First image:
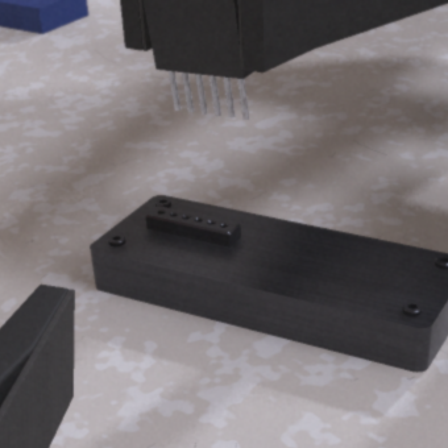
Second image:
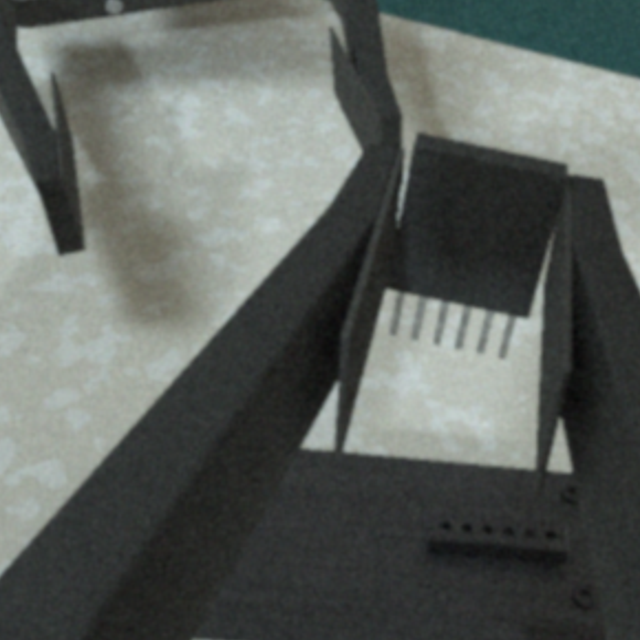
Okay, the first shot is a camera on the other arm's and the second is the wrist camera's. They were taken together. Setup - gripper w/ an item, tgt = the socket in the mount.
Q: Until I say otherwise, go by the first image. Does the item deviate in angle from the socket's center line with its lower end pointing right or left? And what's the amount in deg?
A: right, 5°
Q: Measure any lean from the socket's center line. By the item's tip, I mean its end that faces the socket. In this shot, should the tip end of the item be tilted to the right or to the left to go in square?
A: It should be tilted to the left.
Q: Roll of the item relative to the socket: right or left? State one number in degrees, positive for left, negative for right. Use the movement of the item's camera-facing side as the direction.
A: +5
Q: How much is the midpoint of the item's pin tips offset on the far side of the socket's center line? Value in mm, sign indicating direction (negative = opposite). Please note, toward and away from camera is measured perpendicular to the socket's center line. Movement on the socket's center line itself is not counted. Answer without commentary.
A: -14
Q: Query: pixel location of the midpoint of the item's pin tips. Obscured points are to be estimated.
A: (211, 114)
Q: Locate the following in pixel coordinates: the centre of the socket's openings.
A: (192, 218)
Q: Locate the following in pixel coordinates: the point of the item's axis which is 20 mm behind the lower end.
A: (196, 17)
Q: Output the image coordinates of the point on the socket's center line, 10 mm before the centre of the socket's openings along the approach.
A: (189, 180)
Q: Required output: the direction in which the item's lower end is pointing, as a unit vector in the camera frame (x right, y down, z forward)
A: [0.12, 0.79, 0.60]
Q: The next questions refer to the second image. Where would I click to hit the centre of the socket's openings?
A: (498, 529)
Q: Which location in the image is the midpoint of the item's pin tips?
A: (447, 345)
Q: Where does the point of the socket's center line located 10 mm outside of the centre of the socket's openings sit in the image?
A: (507, 488)
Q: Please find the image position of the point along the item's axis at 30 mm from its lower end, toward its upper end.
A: (486, 179)
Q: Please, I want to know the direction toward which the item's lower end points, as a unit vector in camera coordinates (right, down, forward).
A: [-0.18, 0.85, 0.50]
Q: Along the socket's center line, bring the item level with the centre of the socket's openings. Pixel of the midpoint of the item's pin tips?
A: (427, 481)
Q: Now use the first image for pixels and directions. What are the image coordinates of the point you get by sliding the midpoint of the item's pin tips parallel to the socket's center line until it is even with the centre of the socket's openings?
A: (218, 245)
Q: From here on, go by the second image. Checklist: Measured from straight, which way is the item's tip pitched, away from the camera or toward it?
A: The tip is pitched 4° toward the camera.
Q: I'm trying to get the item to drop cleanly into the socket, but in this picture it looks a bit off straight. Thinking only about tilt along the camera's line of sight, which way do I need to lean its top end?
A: Toward the camera
